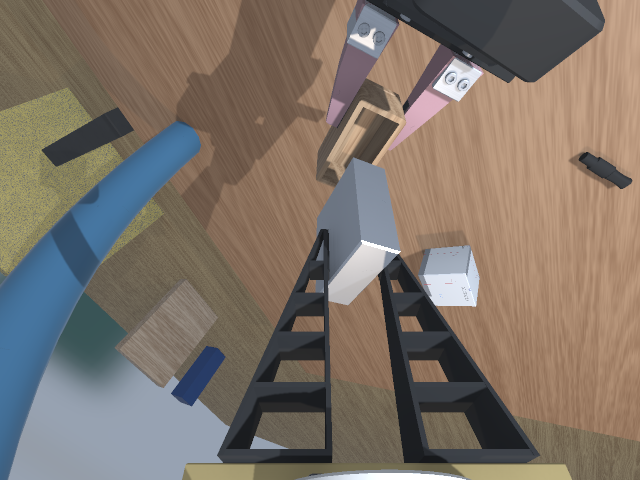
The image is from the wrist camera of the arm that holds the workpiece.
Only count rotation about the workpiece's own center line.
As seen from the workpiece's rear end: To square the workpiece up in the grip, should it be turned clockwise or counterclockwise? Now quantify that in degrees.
23° counterclockwise
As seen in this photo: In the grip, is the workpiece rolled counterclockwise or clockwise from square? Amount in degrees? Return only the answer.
23° clockwise
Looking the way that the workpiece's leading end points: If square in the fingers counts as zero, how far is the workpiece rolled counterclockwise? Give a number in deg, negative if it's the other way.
-23
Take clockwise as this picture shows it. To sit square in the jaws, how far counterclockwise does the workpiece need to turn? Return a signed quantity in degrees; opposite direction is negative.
23
